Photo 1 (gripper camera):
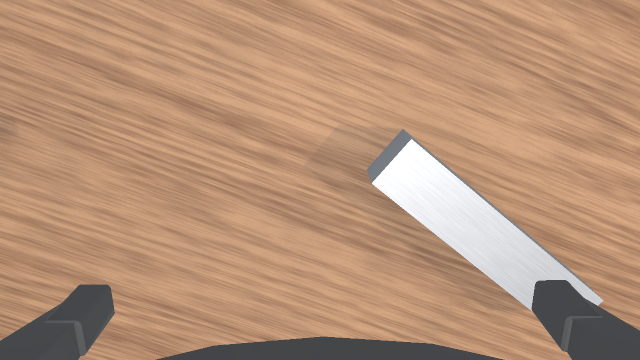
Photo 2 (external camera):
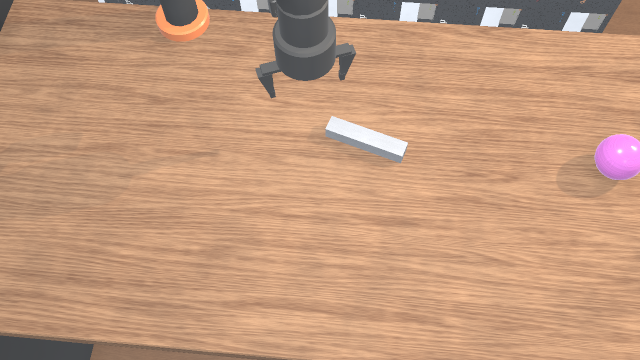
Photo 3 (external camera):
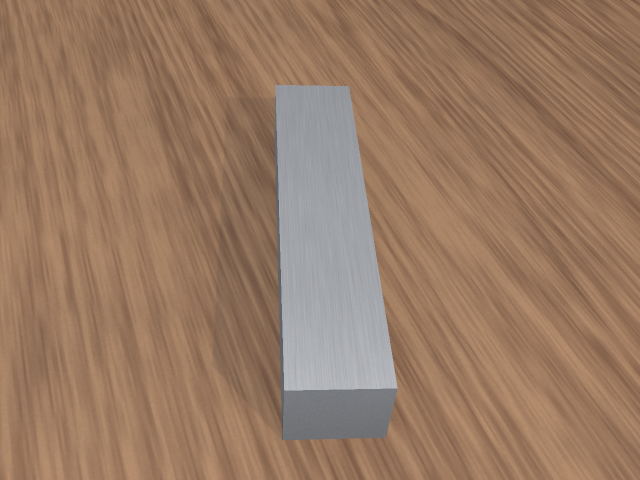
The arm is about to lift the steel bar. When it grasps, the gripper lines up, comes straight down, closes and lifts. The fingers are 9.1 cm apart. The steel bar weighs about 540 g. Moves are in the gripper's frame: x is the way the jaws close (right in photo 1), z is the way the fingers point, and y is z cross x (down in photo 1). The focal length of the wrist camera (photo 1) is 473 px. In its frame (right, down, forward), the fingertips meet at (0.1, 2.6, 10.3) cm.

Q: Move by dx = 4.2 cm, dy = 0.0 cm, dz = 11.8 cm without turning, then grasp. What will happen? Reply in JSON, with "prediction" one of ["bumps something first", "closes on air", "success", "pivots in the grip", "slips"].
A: {"prediction": "slips"}
